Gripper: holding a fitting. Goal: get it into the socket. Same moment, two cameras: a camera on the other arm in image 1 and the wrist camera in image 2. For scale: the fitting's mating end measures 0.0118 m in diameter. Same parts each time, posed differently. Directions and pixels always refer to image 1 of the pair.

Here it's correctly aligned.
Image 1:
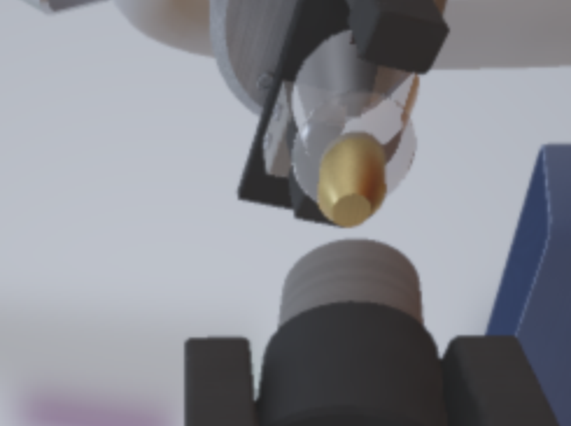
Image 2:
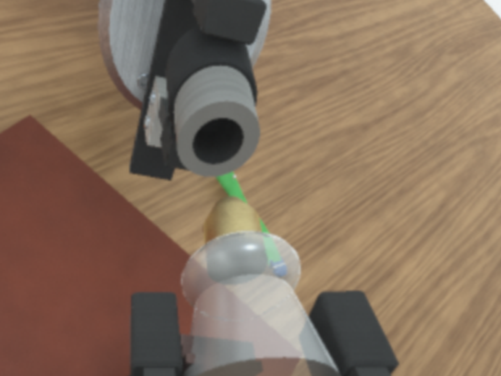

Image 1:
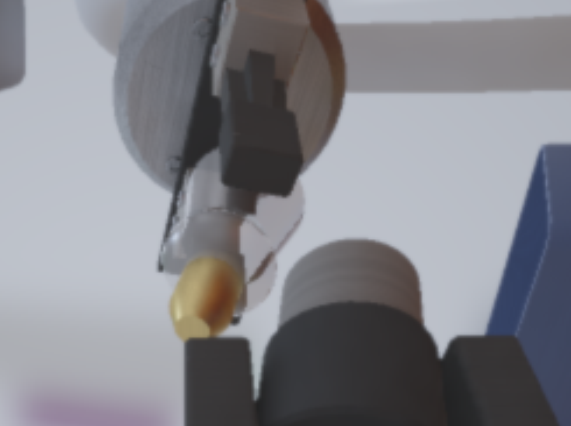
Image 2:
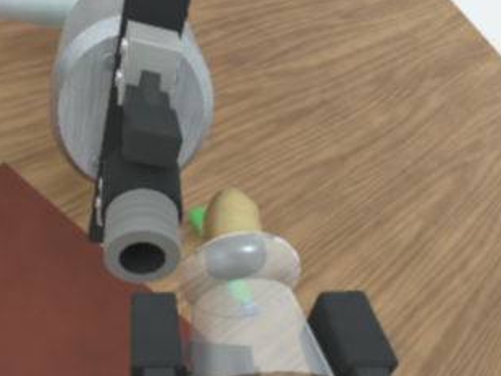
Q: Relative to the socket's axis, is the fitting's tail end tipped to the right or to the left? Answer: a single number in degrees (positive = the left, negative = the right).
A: -5
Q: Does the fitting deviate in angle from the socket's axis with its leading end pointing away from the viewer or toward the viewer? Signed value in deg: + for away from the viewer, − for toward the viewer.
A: -2
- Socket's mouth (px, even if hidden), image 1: [349, 295]
